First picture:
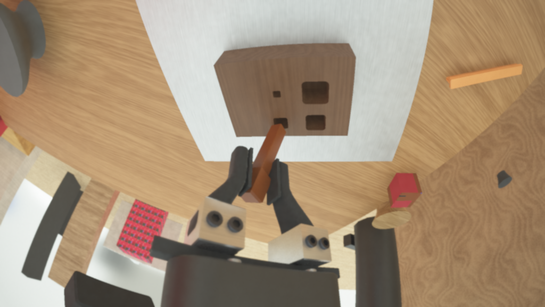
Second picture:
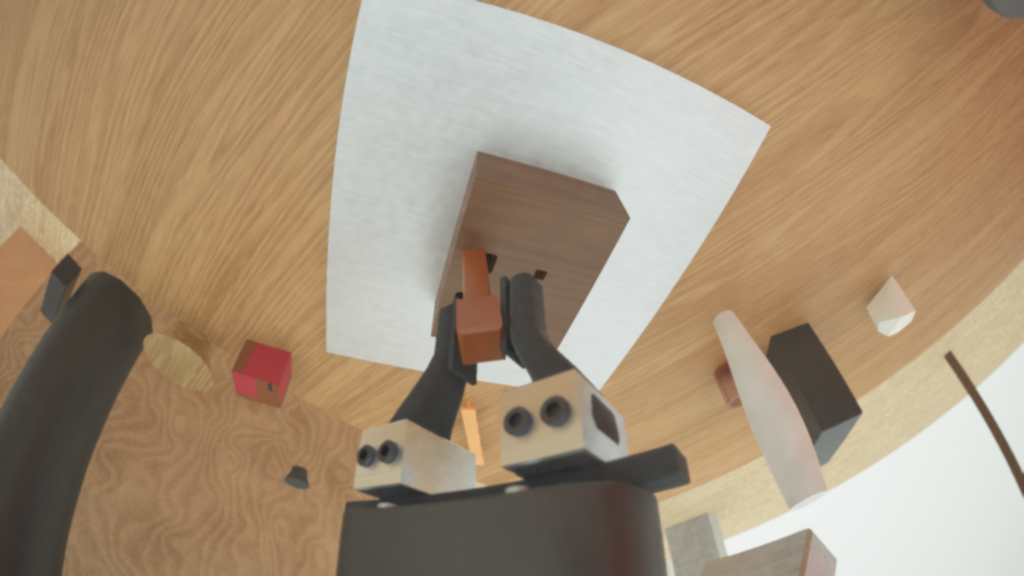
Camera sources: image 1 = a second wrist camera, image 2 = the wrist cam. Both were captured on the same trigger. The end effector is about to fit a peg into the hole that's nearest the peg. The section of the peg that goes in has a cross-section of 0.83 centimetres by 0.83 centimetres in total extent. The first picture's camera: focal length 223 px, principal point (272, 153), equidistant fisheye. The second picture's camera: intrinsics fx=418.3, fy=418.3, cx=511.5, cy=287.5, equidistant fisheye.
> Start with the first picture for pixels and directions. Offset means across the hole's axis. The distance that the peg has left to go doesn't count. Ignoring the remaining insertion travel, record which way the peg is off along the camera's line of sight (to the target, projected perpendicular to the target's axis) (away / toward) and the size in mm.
Away, 4.0 mm
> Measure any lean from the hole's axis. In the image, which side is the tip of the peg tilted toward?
Right
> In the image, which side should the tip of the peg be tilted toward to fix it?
Left
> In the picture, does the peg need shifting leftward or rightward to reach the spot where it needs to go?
It needs shifting rightward.
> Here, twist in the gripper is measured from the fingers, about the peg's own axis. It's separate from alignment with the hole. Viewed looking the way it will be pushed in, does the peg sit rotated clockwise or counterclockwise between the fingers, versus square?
clockwise
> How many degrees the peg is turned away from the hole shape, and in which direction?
21° counterclockwise
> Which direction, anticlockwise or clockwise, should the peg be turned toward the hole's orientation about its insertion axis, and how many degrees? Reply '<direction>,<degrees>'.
clockwise,21
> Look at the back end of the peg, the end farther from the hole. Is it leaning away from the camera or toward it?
Away
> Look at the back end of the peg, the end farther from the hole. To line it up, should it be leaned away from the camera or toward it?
Toward it
